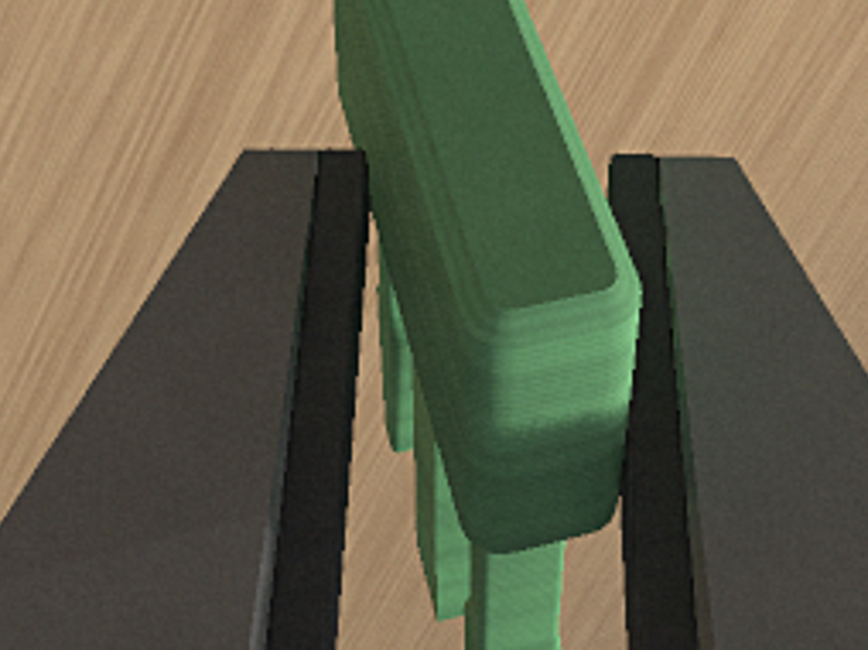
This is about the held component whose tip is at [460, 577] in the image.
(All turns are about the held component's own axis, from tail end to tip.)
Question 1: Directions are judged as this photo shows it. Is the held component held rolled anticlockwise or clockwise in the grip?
Anticlockwise
